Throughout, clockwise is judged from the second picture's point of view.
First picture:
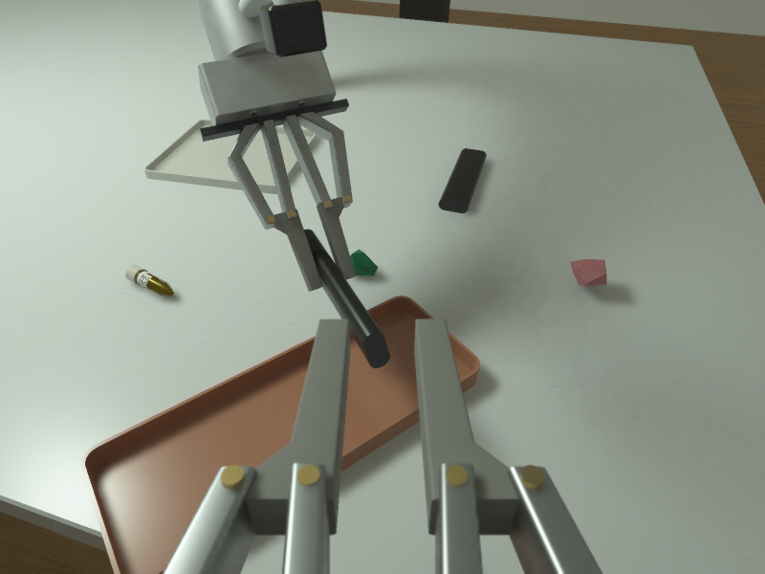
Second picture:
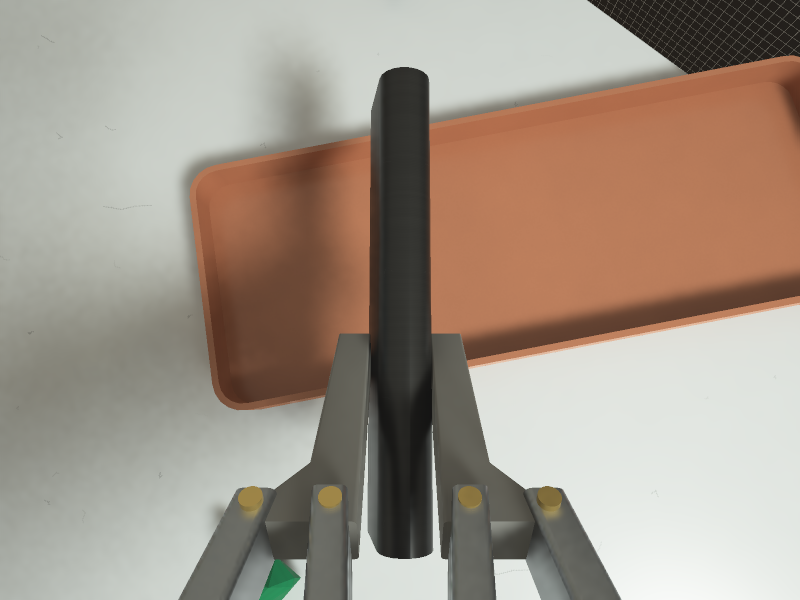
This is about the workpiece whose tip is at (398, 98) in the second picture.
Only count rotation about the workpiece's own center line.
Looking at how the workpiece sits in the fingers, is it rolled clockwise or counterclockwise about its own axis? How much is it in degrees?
clockwise, 10.4 degrees
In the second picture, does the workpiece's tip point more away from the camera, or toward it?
away
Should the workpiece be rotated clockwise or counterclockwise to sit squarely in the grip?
counterclockwise
